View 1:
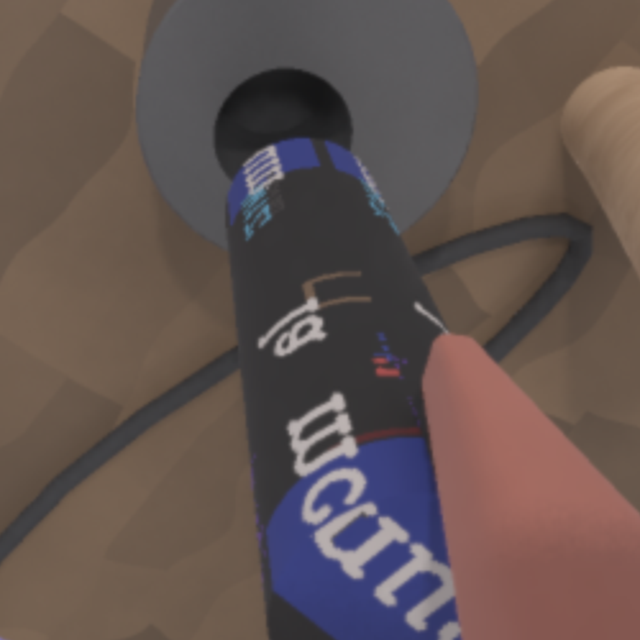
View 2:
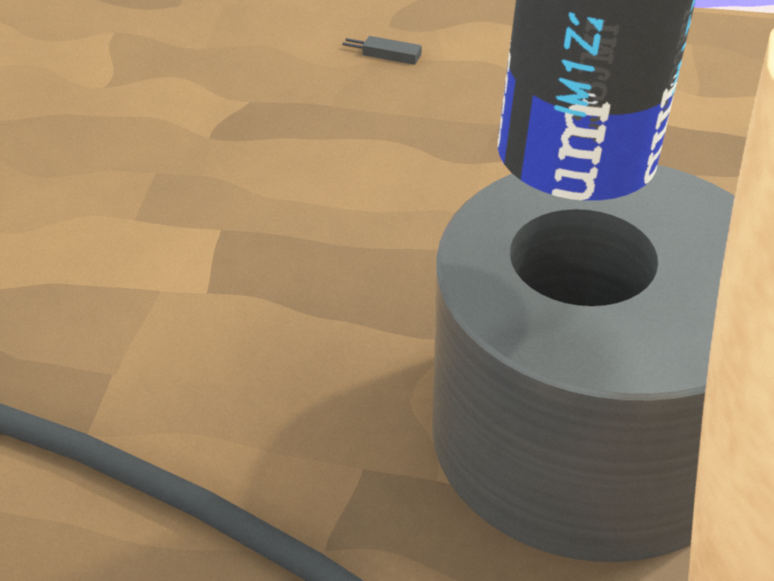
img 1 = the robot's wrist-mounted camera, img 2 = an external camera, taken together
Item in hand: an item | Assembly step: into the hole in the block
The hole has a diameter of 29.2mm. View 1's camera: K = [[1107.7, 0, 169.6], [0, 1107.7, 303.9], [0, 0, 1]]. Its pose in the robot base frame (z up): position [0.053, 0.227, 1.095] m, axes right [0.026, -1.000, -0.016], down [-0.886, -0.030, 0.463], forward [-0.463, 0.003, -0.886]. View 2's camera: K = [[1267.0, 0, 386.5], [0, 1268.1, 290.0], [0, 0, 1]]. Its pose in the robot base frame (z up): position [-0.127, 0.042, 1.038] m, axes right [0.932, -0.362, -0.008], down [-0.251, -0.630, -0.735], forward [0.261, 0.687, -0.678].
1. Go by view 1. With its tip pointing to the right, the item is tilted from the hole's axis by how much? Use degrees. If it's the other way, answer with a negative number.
-1
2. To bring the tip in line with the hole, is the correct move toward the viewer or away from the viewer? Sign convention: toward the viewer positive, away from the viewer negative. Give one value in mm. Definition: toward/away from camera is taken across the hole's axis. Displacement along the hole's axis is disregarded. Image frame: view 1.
5.6
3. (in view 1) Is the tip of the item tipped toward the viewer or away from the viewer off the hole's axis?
Away
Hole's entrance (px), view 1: (282, 136)
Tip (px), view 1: (301, 212)
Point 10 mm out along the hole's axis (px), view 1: (286, 152)
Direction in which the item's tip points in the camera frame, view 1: [0.01, -0.41, 0.91]
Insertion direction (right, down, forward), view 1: [0.02, -0.46, 0.89]
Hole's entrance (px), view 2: (583, 255)
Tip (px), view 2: (577, 151)
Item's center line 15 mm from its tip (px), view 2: (590, 80)
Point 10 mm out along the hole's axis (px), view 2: (588, 216)
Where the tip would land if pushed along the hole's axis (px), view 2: (563, 267)
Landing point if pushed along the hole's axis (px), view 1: (289, 160)
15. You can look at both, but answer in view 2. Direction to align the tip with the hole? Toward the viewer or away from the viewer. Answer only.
Away
